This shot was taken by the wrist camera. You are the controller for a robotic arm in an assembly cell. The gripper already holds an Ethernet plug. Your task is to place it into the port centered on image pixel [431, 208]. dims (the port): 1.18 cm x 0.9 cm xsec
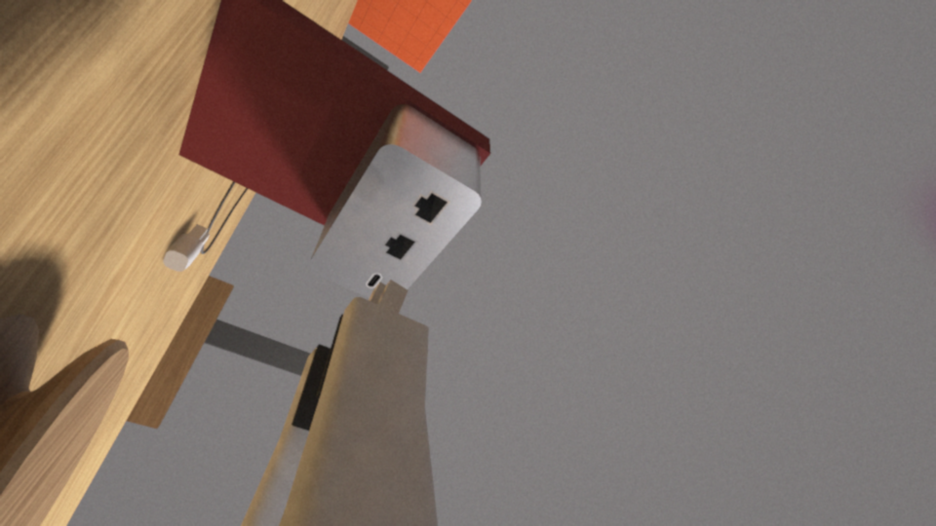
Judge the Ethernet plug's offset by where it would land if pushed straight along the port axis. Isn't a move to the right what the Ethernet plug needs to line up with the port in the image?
Yes
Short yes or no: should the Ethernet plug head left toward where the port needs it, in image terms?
No
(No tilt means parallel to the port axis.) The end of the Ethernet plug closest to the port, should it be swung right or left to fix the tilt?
It should be swung left.
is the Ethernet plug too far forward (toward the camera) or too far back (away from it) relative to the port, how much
too far back, 13.4 mm
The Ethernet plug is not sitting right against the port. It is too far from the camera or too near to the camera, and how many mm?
Too far from the camera, by 13.4 mm.
